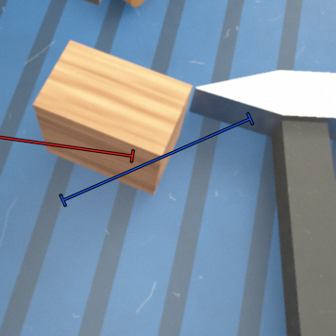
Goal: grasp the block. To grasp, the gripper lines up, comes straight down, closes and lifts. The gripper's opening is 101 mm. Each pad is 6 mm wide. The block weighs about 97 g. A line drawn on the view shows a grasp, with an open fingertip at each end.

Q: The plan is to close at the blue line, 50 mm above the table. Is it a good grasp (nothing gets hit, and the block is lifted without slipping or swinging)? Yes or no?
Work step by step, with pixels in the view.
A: Open fingertips: (63, 200) and (250, 118)
Way in: clear.
The fingers overlap it by 7 mm from their tips.
They meet a corner or a slope.
That's too steep for friction to hold.
Answer: No
